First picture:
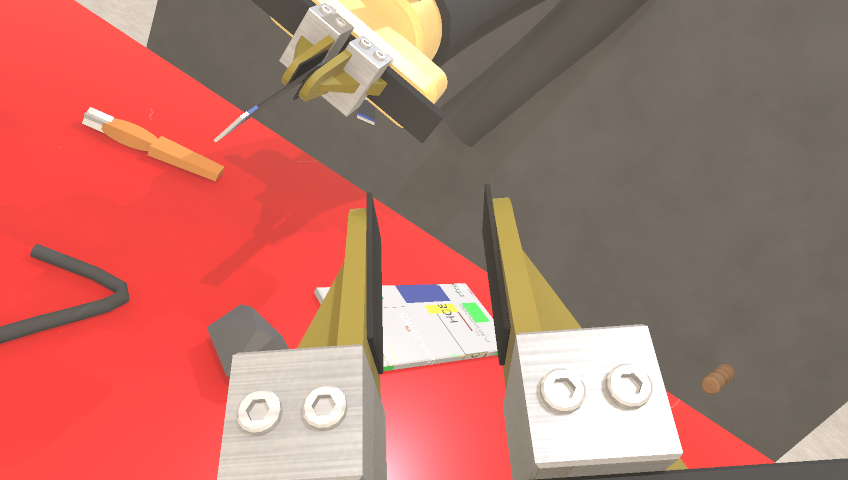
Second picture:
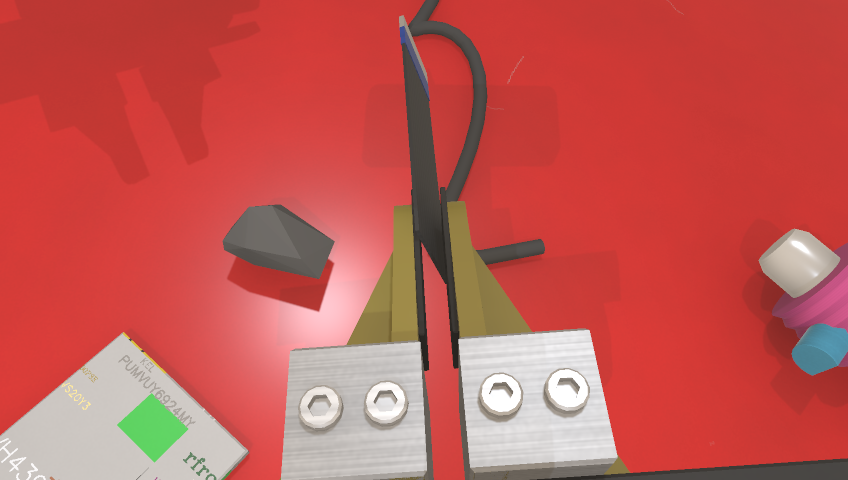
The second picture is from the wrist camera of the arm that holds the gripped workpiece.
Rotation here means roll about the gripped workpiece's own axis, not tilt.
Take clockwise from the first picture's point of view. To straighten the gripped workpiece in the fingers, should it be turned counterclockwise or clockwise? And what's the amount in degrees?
15° counterclockwise

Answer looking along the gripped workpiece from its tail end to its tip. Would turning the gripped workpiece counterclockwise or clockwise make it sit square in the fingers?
clockwise

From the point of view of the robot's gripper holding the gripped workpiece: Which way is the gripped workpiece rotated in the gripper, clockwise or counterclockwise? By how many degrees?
15° counterclockwise
